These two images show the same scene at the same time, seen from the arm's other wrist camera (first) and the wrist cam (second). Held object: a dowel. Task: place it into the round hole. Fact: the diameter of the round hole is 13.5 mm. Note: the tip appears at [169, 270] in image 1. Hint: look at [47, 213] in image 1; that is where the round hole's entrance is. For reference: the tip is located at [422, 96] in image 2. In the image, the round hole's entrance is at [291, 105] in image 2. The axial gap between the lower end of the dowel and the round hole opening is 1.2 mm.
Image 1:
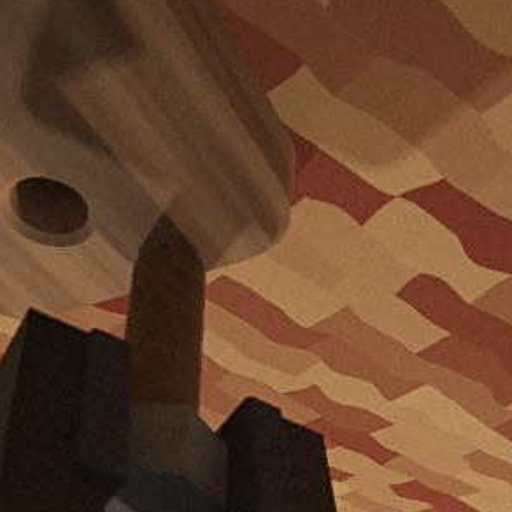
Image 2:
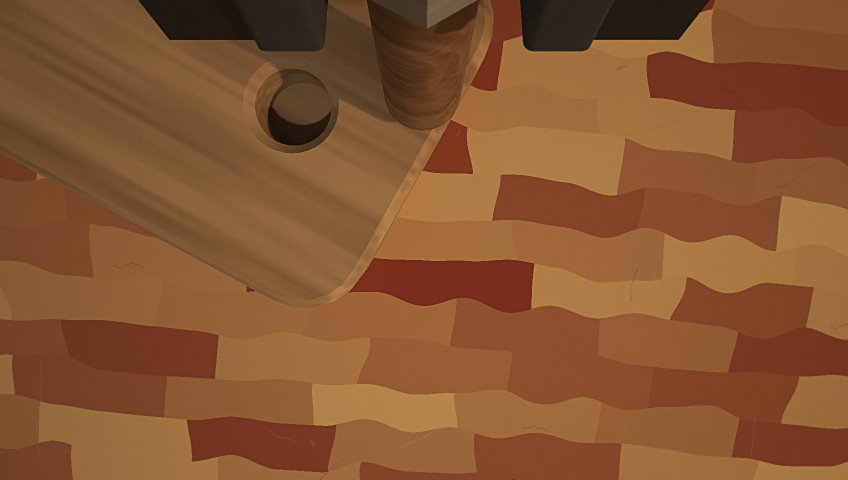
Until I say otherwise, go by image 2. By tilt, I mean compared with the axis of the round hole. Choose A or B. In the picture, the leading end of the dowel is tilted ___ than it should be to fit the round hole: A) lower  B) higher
A

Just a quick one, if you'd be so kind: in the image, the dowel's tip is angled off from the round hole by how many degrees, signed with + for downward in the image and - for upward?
+11°

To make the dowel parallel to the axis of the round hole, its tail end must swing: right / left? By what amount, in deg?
right, 1°

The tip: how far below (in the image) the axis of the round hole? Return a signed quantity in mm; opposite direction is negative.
-1.4

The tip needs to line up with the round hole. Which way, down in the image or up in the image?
down
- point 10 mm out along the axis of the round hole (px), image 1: [35, 261]
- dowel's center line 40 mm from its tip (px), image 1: [153, 455]
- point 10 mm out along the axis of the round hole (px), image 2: [274, 90]
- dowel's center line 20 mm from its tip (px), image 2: [422, 29]
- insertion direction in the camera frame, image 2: [-0.03, -0.07, 1.00]
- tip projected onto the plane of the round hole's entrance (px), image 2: [422, 98]
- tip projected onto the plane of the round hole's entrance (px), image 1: [170, 264]
